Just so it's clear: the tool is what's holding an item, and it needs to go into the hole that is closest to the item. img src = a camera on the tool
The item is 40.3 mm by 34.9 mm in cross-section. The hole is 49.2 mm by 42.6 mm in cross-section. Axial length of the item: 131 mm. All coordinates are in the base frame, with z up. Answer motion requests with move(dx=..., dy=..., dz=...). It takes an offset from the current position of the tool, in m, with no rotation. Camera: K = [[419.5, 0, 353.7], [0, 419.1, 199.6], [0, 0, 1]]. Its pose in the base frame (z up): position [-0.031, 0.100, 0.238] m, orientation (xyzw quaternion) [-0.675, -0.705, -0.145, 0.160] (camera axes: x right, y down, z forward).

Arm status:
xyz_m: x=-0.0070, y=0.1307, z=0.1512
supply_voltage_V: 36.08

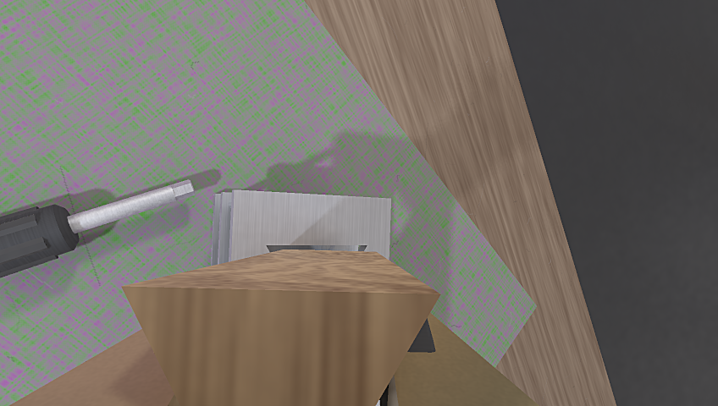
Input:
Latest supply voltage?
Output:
36.08 V
